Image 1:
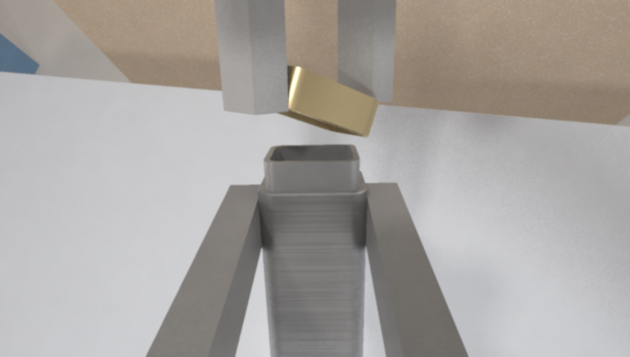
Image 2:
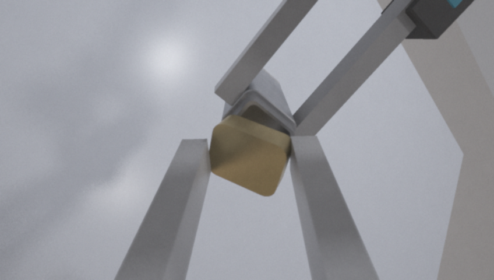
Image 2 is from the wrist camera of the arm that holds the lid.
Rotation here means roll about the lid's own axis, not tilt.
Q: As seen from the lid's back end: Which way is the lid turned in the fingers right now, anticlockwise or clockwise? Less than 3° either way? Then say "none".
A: clockwise
